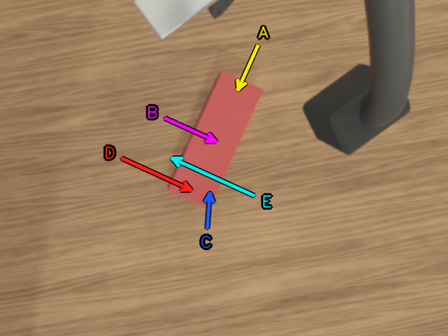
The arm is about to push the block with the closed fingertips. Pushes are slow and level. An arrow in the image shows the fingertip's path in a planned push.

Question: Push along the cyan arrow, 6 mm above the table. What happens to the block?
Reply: It slides, and turns clockwise by about 45° (seen from above).
